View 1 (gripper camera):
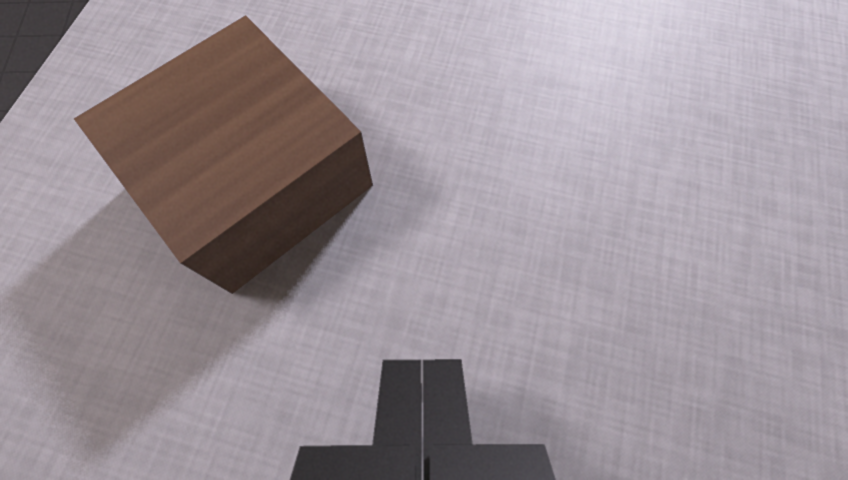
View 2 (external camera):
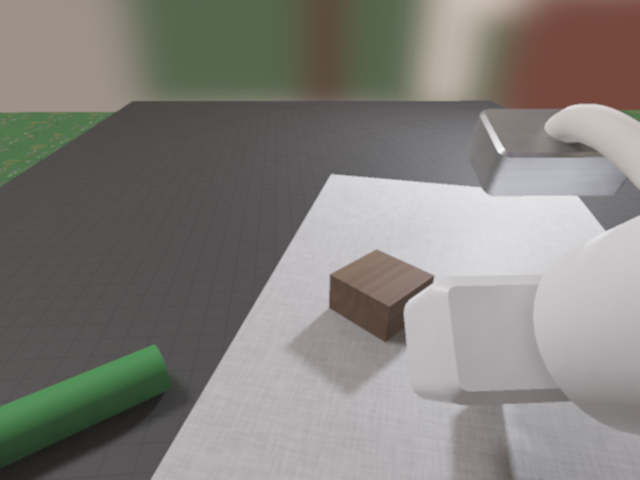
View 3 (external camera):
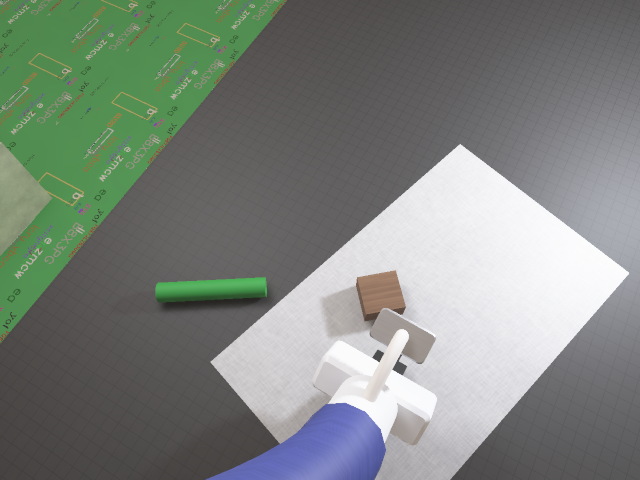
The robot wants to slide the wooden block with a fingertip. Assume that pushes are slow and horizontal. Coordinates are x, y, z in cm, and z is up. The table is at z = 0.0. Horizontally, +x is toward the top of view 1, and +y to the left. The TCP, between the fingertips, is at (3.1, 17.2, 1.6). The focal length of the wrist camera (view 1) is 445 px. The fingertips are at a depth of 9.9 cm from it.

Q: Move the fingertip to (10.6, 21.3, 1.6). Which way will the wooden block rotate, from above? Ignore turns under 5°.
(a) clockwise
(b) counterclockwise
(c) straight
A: b

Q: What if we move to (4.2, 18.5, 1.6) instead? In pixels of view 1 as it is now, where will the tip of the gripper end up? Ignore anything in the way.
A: (364, 347)

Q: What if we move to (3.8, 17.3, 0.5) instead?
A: (420, 370)
